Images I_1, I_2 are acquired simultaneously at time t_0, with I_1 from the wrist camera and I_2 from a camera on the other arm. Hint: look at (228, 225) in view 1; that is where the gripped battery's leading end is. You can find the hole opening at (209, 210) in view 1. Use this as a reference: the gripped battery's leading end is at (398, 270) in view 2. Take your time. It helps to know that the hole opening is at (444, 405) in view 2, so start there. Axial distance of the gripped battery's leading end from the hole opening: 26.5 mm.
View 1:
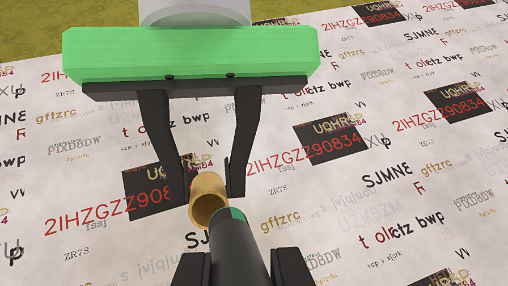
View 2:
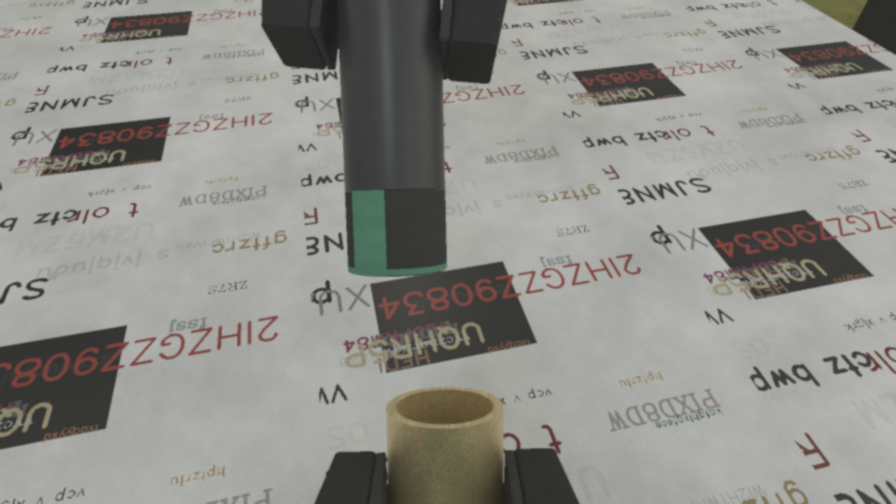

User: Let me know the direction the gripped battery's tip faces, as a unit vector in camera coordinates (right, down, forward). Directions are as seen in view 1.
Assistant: [-0.17, -0.13, 0.98]

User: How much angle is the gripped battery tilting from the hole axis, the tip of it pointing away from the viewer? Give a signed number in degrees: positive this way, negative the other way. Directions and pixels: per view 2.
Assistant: 1

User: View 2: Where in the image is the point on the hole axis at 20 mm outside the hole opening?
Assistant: (443, 302)

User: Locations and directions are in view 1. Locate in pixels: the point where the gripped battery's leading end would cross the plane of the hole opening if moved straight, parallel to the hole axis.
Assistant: (224, 205)

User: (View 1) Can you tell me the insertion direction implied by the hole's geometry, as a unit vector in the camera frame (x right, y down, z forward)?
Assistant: [-0.16, -0.15, 0.98]

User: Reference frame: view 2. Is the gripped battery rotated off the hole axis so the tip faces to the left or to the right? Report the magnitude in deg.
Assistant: 1° right

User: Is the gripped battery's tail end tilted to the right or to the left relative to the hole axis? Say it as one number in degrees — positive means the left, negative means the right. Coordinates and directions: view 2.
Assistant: 1

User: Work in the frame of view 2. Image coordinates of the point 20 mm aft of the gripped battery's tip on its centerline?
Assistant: (394, 161)

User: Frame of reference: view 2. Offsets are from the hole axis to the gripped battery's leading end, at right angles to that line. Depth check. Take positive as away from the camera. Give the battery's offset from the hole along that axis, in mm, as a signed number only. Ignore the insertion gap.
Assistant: -2

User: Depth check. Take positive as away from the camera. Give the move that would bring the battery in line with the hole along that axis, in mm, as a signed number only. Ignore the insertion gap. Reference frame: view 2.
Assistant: +2

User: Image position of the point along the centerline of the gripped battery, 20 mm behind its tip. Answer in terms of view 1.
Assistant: (232, 244)

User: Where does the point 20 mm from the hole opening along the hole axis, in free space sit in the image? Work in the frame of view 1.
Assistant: (209, 225)

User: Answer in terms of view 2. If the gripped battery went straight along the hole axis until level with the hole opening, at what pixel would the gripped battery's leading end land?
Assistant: (400, 409)

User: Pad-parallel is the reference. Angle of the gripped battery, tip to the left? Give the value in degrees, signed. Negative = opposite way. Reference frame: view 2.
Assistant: -6

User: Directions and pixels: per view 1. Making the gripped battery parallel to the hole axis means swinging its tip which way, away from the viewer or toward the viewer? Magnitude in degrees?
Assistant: 1° toward
